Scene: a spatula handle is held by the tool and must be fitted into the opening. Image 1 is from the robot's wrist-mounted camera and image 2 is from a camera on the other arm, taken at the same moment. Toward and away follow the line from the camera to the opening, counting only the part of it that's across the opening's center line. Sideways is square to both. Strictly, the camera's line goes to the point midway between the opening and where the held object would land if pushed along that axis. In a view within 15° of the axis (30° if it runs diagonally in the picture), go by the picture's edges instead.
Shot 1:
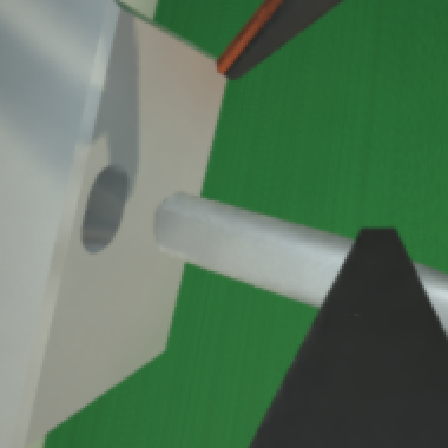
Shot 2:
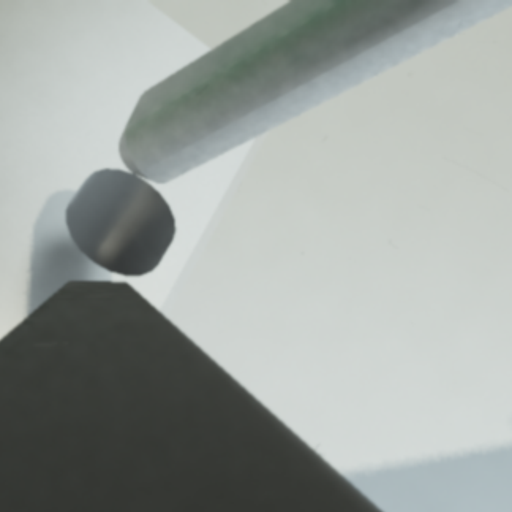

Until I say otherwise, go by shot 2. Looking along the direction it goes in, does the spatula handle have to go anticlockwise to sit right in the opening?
No
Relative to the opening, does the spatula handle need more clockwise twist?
Yes.
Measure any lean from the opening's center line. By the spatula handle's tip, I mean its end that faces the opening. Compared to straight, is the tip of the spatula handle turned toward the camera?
No
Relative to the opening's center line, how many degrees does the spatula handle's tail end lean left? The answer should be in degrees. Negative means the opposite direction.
-21
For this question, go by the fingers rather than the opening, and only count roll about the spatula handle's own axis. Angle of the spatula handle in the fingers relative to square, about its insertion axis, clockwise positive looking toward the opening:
+17°
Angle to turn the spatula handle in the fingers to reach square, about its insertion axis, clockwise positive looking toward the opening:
-17°
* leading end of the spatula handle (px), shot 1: (163, 220)
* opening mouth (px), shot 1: (106, 208)
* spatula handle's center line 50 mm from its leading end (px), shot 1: (334, 273)
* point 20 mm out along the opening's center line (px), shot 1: (183, 228)
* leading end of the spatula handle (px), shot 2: (137, 147)
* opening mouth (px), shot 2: (122, 220)
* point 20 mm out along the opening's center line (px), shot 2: (187, 132)
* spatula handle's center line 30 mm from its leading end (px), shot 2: (312, 48)
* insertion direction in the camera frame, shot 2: [-0.43, 0.48, 0.77]
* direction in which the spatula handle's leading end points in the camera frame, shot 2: [-0.68, 0.22, 0.70]
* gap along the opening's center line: 12.7 mm
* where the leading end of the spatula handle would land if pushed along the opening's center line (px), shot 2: (99, 202)
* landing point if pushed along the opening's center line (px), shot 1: (116, 208)
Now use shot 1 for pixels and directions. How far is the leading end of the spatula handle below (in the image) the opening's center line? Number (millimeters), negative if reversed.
-0.6
